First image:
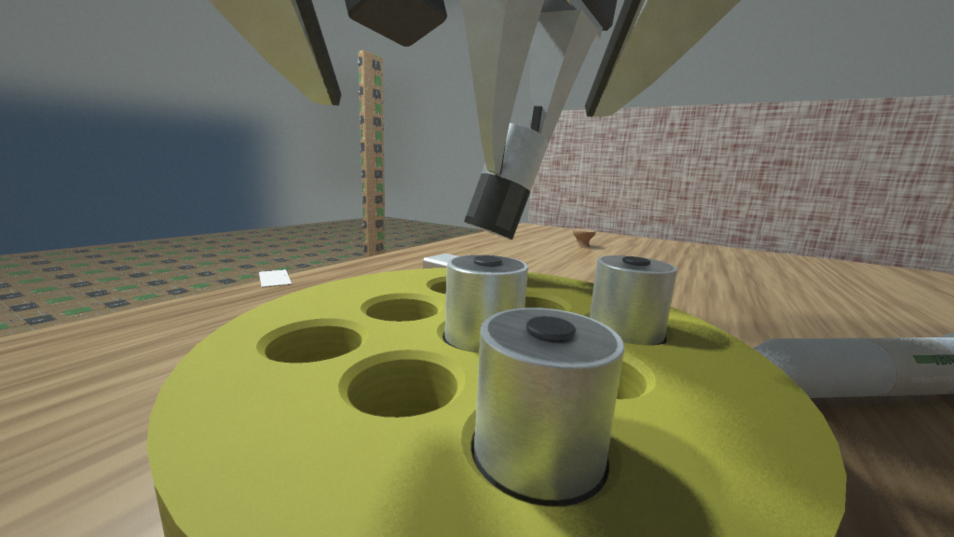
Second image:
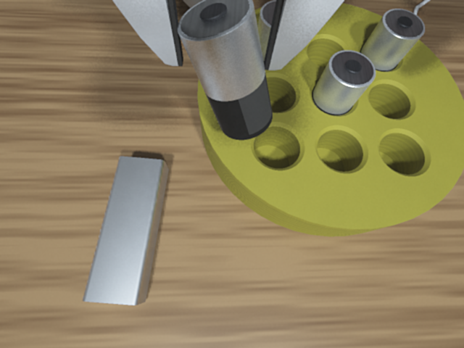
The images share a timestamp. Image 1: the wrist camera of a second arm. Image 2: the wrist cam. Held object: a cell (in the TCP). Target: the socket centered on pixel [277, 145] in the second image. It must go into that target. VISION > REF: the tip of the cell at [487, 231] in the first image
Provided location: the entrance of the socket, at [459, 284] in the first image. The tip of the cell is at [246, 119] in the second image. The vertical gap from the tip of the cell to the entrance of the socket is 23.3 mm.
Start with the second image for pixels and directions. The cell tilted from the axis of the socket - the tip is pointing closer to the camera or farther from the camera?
Closer

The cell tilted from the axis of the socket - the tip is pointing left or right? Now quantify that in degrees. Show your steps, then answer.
Tip at [246, 119]
50 mm back along its center line: [213, 14]
If it were straight, that would be at [263, 27]
The difference has a component of 54.0 px left
At about 3.15 px/mm, that's 54.0 / 3.15 = 17.1 mm
Its back end leans asin(17.1 / 50) = 20° that way, so its tip points right
=> Right, 20 degrees
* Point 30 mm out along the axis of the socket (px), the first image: [462, 220]
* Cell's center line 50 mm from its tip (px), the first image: [523, 134]
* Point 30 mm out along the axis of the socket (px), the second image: [292, 115]
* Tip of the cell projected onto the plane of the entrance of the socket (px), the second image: [241, 142]
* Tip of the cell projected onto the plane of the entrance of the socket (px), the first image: [485, 276]

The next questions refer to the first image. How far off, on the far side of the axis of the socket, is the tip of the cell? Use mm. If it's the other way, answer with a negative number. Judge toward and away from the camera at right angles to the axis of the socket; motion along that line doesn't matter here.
16.8

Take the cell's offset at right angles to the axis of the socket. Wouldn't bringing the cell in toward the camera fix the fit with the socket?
Yes
